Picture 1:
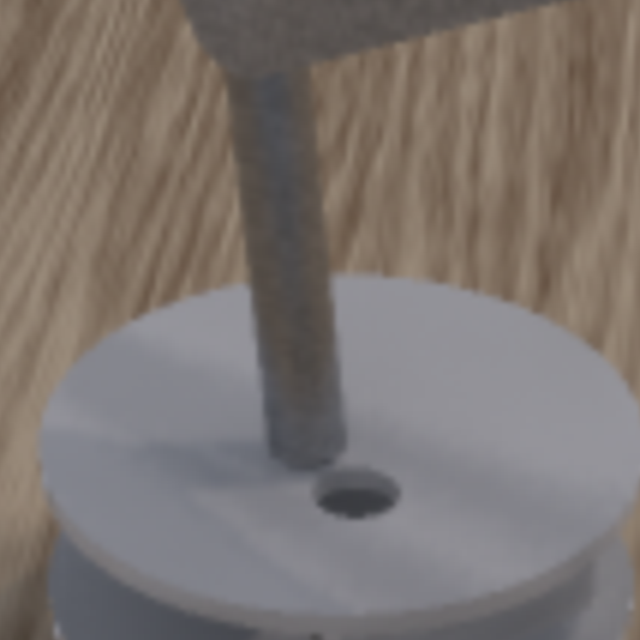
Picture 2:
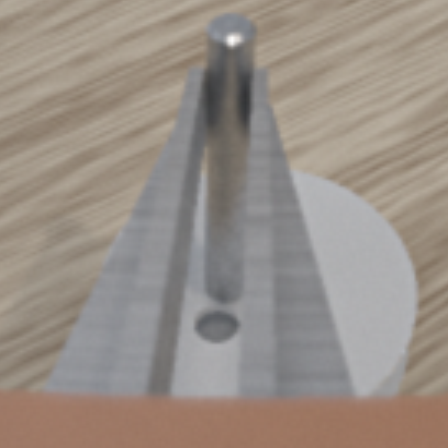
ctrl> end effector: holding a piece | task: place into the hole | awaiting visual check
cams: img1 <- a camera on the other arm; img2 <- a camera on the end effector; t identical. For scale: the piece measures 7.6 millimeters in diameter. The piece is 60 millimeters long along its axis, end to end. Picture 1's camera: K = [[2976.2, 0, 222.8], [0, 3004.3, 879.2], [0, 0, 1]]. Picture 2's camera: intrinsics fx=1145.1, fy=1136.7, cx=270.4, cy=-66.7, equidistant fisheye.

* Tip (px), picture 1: (308, 454)
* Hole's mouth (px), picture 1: (356, 492)
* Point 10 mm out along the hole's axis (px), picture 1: (357, 401)
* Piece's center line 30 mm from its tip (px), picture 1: (275, 150)
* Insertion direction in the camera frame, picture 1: [0.02, 0.75, 0.66]
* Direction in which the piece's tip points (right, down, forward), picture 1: [0.11, 0.83, 0.55]
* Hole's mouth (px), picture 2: (217, 323)
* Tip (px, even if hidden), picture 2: (225, 290)
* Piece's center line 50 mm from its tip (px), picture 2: (230, 77)
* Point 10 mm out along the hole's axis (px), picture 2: (214, 294)
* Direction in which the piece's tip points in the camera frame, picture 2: [-0.04, 0.86, 0.50]
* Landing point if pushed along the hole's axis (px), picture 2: (225, 292)
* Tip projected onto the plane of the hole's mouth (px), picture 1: (308, 460)

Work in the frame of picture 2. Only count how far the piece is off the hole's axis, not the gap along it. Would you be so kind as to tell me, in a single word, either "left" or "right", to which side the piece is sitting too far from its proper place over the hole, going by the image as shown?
right

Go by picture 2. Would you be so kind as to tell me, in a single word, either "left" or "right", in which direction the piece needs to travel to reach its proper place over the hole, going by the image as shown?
left

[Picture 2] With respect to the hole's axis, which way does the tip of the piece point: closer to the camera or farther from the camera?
Closer

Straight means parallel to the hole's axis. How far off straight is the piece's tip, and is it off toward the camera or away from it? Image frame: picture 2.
9°, toward the camera

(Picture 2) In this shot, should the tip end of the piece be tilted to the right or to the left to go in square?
It should be tilted to the right.

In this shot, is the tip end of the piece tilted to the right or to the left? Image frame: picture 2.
It's tilted to the left.

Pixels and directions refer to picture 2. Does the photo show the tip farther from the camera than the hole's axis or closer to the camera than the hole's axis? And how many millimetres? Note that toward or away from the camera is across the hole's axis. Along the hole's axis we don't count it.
Farther, 7 mm

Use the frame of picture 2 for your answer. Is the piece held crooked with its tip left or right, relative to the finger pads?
Left
